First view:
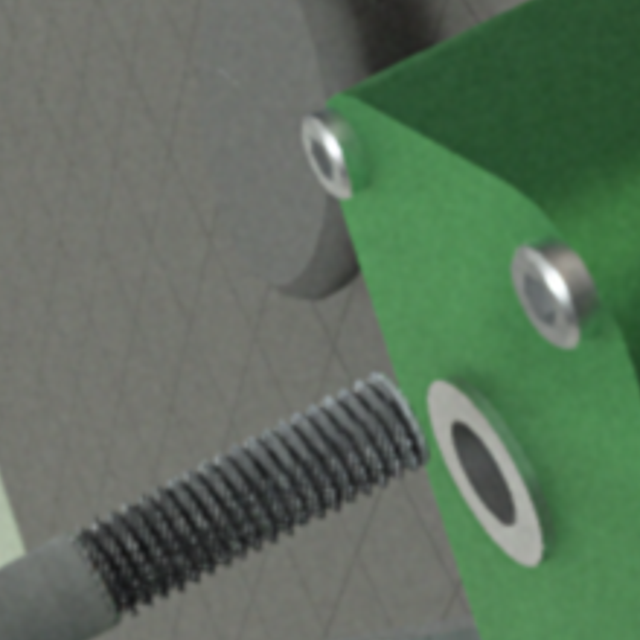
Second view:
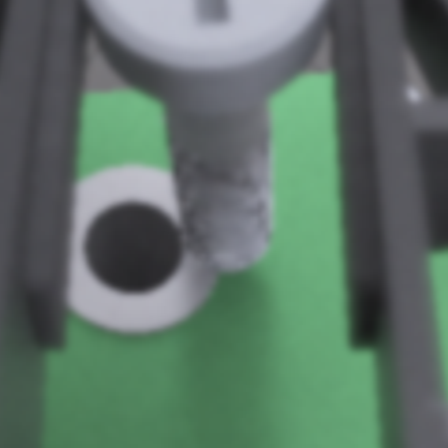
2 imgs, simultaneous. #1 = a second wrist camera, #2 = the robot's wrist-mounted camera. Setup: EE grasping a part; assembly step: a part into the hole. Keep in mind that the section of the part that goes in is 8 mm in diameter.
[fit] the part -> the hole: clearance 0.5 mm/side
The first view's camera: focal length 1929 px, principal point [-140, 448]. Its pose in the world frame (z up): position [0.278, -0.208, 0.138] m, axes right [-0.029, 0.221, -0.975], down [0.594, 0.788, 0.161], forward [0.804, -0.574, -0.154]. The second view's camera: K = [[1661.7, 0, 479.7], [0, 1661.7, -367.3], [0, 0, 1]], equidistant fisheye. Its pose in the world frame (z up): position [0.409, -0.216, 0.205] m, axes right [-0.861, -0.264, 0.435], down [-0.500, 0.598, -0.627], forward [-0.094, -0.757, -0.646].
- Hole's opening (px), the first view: [483, 473]
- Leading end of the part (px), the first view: [403, 417]
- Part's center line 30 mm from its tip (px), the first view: [39, 606]
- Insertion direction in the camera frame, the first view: [0.90, -0.44, 0.01]
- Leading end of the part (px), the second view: [227, 230]
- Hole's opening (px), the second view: [133, 247]
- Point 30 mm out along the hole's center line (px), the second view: [110, 113]
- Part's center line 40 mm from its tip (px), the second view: [210, 25]
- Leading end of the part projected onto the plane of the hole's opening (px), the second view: [227, 247]
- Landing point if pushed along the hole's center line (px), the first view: [461, 389]
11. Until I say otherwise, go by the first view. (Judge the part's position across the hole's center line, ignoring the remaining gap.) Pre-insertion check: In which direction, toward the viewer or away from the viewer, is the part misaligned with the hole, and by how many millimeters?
Toward the viewer, 5.4 mm
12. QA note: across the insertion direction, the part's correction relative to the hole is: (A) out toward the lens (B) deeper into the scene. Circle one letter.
B
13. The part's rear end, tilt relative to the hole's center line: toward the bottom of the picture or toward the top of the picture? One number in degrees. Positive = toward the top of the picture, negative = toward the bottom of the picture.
-1.1
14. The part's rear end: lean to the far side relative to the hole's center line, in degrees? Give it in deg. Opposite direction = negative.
0.7
